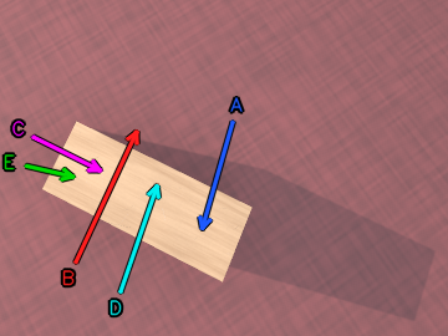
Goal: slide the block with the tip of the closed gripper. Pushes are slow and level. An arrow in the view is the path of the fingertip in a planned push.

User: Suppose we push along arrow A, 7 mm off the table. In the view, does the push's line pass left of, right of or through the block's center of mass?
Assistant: Right of it

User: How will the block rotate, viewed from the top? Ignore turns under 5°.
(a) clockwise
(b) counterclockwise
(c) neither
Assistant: a
